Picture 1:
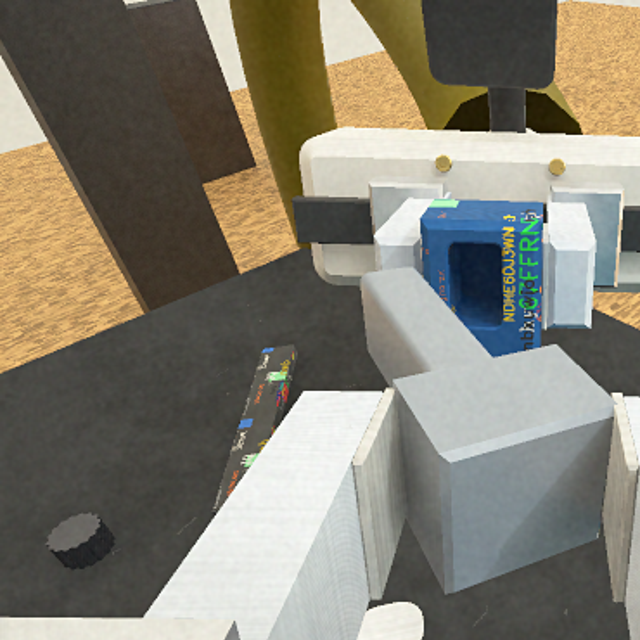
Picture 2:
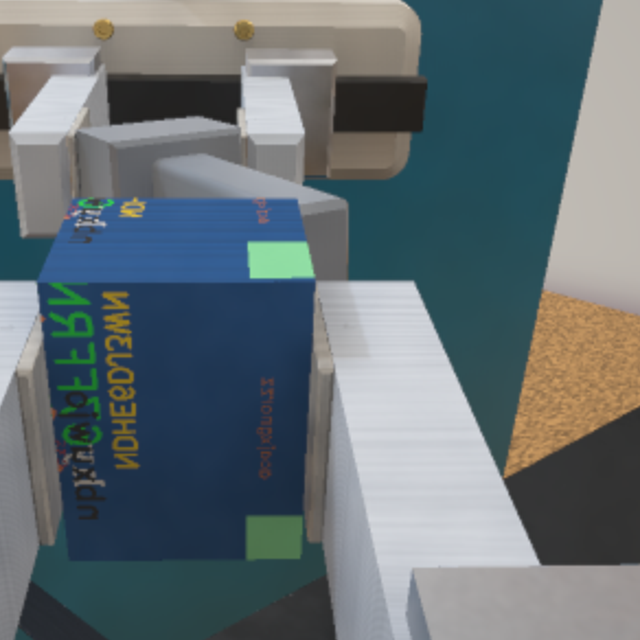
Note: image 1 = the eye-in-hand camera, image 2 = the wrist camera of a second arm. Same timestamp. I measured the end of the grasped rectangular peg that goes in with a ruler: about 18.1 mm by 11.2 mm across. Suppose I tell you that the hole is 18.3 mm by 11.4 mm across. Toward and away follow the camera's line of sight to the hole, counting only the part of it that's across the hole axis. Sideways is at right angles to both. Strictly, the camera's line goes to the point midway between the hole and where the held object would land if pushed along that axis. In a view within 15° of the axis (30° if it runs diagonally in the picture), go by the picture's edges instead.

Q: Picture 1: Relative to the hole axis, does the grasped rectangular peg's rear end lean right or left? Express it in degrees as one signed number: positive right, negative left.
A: 29.0

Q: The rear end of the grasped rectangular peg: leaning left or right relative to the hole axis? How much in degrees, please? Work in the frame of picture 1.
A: 29.0 deg right

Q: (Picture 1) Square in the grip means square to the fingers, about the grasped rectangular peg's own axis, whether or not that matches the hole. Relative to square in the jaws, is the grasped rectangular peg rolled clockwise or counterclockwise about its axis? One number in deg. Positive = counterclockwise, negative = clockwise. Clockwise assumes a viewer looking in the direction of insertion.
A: -2.2

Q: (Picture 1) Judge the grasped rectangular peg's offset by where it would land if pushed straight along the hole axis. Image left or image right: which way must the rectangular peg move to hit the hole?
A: Image right

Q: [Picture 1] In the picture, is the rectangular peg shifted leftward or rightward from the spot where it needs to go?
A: It's shifted leftward.

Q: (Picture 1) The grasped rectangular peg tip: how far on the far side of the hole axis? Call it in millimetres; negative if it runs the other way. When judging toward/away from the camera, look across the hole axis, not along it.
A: 8.2

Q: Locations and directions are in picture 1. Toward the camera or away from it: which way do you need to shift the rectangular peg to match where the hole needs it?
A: Toward
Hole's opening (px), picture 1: (475, 287)
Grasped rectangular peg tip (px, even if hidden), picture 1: (390, 309)
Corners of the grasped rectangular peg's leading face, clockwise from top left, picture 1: (364, 276), (409, 269), (413, 340), (372, 348)
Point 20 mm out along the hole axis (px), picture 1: (466, 319)
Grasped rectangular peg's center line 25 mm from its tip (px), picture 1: (435, 371)
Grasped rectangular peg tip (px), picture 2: (319, 268)
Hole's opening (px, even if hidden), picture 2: (199, 298)
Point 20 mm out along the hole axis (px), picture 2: (202, 233)
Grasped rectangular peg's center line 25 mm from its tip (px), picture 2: (231, 228)
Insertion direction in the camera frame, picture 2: [0.03, 0.46, -0.89]
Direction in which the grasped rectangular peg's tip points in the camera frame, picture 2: [0.50, 0.29, -0.82]
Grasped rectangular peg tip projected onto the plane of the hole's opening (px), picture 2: (329, 308)
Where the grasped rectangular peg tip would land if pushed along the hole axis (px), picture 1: (401, 292)

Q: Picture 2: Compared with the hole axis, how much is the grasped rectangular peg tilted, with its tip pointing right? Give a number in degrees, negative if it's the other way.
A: 29.0

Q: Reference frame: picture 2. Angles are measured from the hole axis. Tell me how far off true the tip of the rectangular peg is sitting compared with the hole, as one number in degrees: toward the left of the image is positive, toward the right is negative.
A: -29.0°

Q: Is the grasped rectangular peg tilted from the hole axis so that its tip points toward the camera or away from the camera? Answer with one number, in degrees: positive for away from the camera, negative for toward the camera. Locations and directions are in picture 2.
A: -5.4

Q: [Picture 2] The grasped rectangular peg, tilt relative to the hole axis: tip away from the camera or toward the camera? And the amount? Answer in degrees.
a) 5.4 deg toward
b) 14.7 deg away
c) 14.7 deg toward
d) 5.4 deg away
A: a
